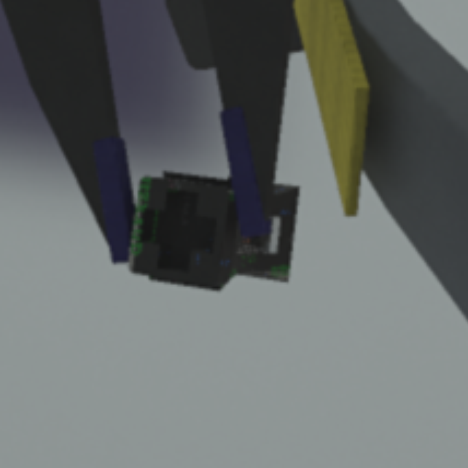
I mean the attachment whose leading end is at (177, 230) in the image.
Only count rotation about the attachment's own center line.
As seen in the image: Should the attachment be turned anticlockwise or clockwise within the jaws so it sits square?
Anticlockwise

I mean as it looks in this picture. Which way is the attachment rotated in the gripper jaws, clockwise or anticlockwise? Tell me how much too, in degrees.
Clockwise, 19°

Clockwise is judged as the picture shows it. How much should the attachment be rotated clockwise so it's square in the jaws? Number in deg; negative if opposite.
-19
